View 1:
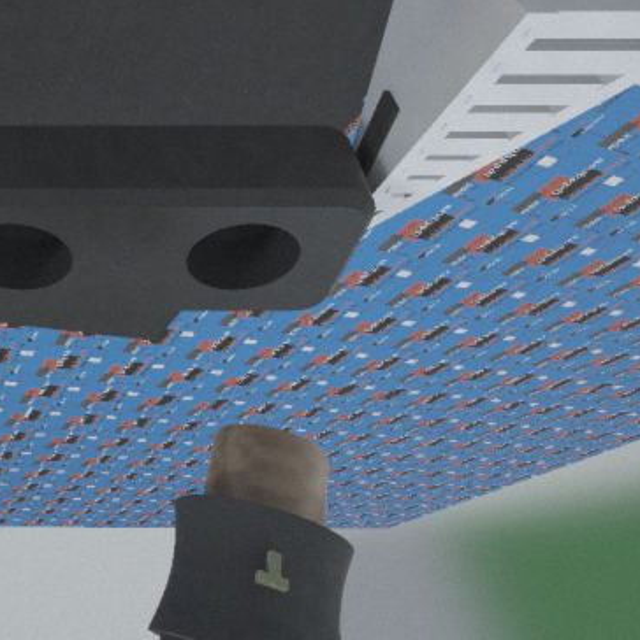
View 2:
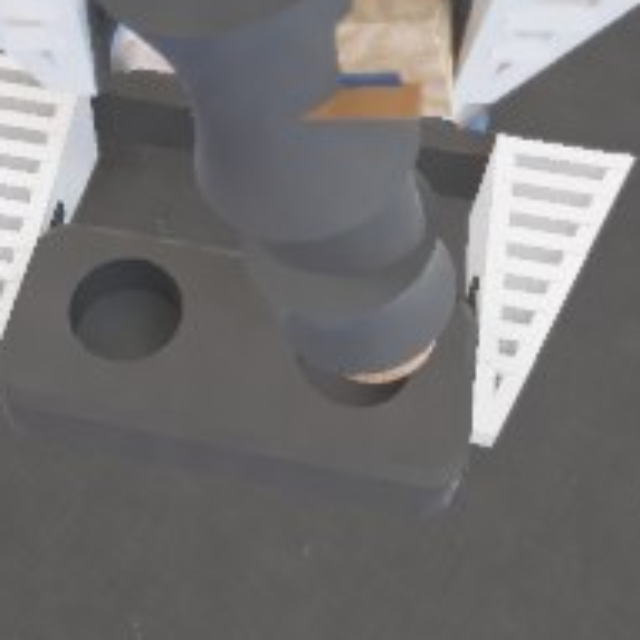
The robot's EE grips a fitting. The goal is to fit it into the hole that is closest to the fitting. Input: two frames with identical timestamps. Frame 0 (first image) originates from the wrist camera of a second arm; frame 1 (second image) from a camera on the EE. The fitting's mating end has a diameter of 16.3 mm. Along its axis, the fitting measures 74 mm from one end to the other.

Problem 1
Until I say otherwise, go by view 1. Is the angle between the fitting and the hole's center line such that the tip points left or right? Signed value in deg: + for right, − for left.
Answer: 17
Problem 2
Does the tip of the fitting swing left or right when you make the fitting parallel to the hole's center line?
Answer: Left
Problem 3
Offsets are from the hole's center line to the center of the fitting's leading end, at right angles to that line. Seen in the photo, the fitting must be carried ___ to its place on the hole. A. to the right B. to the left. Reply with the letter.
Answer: A
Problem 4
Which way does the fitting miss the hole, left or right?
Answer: left
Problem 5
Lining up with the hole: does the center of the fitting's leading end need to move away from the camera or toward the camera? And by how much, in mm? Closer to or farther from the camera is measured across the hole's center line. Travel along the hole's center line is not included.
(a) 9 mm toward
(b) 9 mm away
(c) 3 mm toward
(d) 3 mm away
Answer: a
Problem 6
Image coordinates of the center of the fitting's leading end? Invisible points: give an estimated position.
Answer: [269, 446]
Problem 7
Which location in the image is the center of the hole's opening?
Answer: [242, 259]
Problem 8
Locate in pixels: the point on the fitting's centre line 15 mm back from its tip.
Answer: [255, 559]
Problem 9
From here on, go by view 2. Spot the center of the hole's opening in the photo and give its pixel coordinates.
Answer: [354, 351]
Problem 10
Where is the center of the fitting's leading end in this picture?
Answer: [377, 327]
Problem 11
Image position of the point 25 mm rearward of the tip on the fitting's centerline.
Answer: [339, 231]
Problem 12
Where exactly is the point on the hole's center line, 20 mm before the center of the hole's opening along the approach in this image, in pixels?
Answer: [368, 291]
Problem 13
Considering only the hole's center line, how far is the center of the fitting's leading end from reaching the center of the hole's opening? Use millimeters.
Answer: 27 mm
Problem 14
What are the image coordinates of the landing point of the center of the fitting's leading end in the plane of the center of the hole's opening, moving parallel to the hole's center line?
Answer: [356, 407]
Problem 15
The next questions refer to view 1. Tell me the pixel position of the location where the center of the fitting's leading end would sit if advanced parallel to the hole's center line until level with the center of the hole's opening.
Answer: [241, 289]
